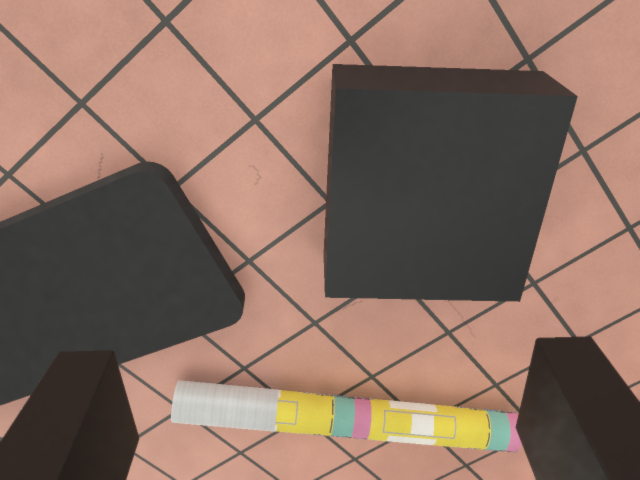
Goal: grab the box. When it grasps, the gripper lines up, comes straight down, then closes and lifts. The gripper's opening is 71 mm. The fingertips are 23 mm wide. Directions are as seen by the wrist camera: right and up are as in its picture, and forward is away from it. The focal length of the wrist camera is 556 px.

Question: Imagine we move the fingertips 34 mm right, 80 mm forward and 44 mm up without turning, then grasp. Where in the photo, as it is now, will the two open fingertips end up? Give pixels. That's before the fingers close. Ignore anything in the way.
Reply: [317, 191] and [537, 184]

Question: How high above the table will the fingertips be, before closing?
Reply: 2 mm

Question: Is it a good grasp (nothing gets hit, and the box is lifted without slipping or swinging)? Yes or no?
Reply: Yes
